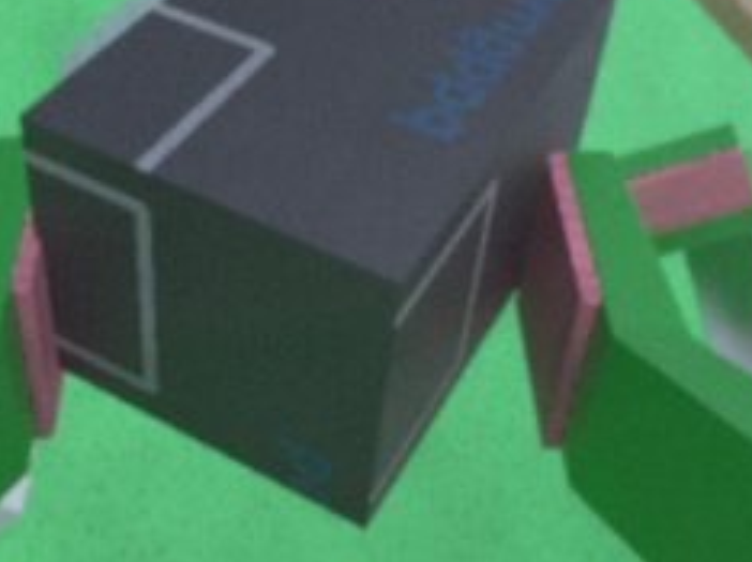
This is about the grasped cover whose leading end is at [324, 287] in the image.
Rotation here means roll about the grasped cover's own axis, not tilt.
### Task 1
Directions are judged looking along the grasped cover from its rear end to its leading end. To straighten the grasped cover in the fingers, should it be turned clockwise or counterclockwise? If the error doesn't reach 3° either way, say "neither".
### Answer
counterclockwise
